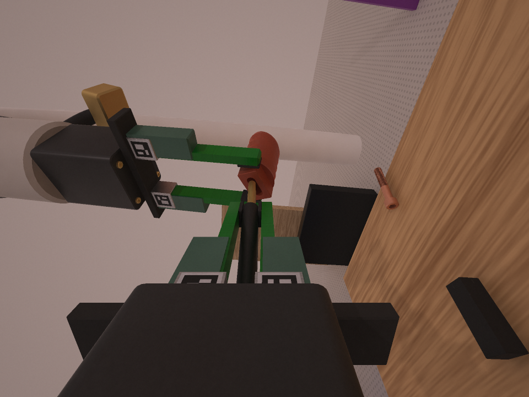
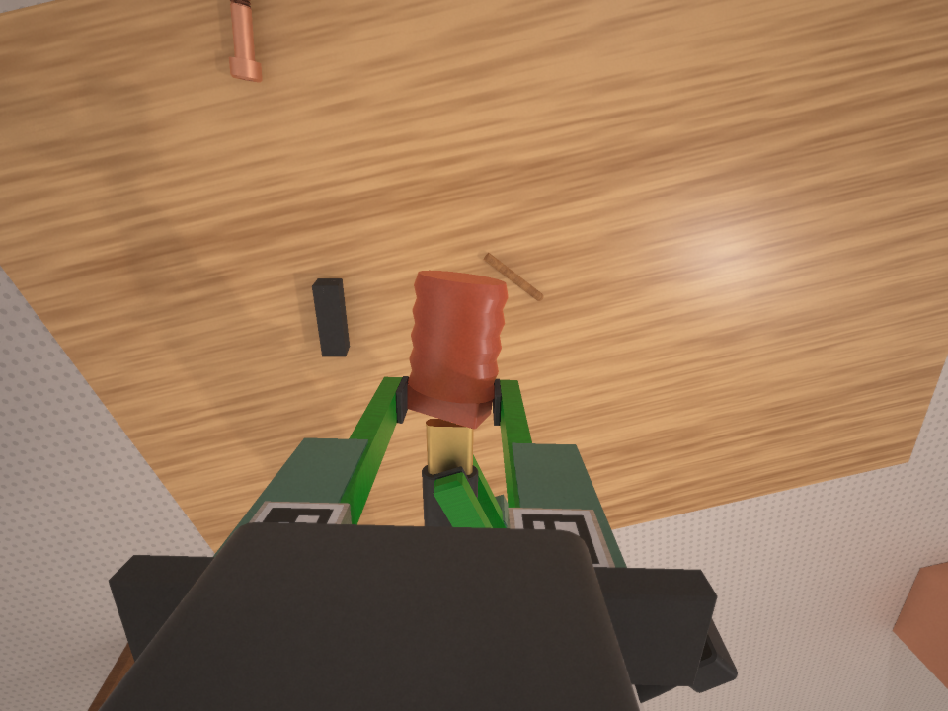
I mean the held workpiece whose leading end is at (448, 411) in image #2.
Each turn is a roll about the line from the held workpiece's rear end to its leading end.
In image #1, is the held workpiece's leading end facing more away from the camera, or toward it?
Toward

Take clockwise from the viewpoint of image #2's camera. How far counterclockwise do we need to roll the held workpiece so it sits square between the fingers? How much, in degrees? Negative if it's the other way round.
23

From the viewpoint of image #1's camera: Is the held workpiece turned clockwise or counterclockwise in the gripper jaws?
Counterclockwise

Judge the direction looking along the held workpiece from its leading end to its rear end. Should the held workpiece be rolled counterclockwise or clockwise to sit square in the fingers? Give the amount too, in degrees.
Clockwise, 23°
